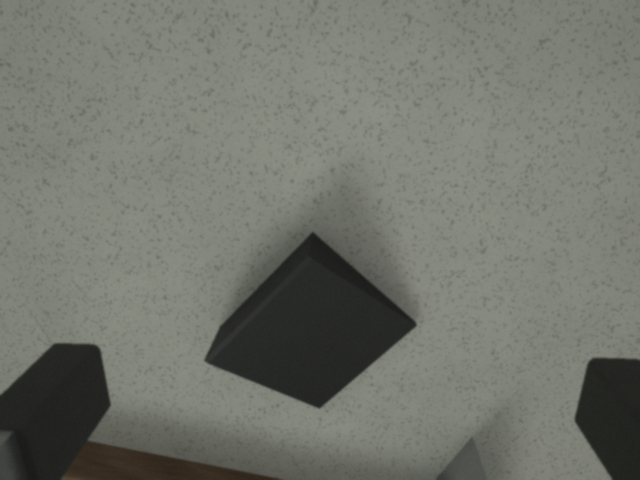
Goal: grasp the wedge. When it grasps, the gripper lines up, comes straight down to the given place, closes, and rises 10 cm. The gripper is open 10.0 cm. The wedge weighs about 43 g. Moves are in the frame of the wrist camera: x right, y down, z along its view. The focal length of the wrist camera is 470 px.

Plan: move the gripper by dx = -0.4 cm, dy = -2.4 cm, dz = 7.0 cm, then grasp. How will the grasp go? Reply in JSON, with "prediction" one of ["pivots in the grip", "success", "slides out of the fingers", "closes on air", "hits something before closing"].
{"prediction": "slides out of the fingers"}

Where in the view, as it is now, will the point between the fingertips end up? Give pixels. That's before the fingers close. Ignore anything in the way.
[319, 258]

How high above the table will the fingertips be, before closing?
1.6 cm
